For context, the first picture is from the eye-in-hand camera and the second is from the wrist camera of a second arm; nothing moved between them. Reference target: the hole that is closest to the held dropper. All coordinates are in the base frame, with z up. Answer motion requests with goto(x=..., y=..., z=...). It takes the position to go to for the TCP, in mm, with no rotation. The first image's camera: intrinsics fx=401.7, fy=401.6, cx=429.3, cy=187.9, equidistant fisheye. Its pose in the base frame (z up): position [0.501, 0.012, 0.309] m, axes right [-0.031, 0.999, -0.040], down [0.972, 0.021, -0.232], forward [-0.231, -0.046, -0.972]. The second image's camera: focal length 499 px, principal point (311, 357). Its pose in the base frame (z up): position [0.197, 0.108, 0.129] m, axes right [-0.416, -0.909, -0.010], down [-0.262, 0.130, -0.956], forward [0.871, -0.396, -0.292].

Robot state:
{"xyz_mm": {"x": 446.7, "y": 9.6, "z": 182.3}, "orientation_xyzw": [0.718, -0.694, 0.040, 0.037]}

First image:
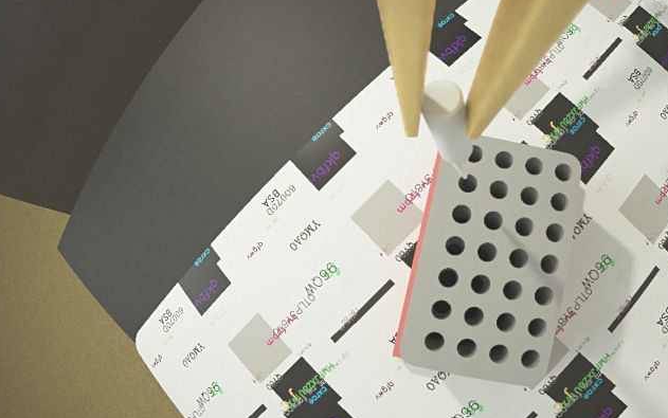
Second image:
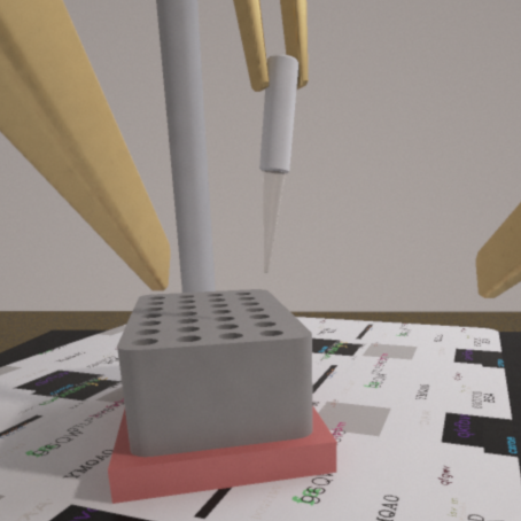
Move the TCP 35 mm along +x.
goto(x=481.7, y=9.6, z=182.3)
